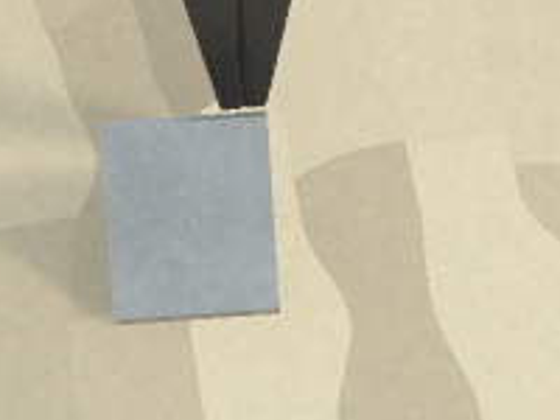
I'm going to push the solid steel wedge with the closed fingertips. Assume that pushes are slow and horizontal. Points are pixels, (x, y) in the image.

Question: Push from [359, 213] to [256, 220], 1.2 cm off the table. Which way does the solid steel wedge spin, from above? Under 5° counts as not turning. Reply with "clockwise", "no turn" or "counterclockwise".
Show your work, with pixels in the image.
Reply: In the image, it goes mostly left.
The center of mass is at [189, 214]. Projected to the push's height, it's at [190, 220].
The push's line passes through the center of mass.
Pushing left, through the center of mass, slides it with almost no turn.
Answer: no turn
